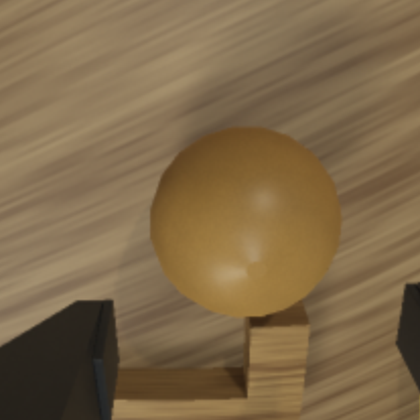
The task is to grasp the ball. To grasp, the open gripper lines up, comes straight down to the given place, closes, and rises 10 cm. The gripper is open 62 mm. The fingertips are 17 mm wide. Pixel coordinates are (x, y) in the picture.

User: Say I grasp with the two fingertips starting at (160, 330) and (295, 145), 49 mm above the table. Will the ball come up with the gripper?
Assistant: No
